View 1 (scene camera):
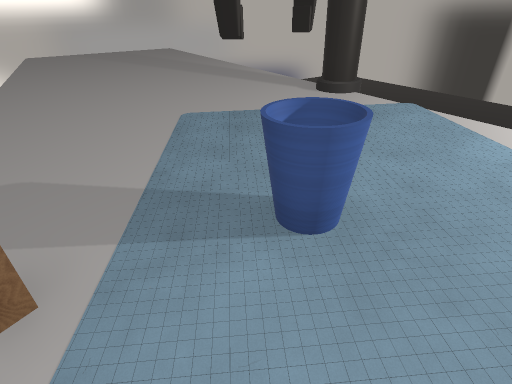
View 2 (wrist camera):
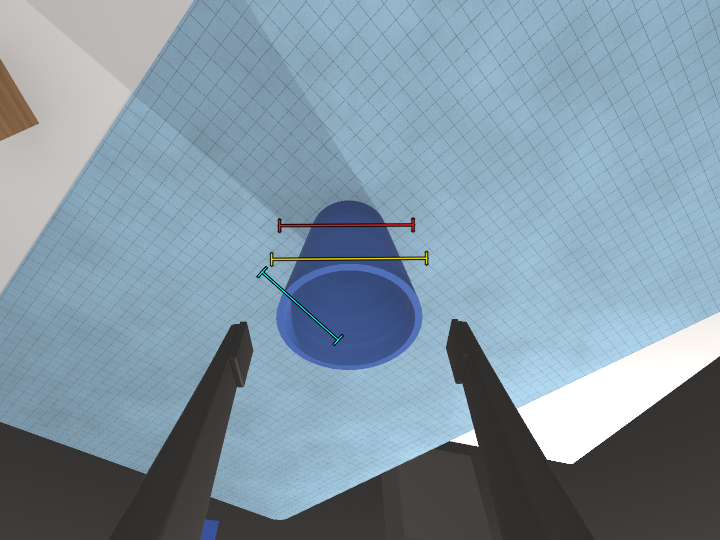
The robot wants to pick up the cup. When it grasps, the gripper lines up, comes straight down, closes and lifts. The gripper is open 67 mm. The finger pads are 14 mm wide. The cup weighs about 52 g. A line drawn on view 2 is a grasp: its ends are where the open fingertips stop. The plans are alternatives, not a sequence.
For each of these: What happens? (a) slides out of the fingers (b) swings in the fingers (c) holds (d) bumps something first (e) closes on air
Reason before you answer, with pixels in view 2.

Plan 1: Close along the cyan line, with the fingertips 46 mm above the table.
Open fingertips: (262, 272) and (338, 339)
Way in: clear.
The fingers overlap it by 35 mm from their tips.
They meet a corner or a slope.
That's too steep for friction to hold.
Answer: a

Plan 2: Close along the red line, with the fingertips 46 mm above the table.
Open fingertips: (279, 225) and (413, 224)
Way in: clear.
The fingers overlap it by 35 mm from their tips.
They meet a corner or a slope.
That's too steep for friction to hold.
Answer: a
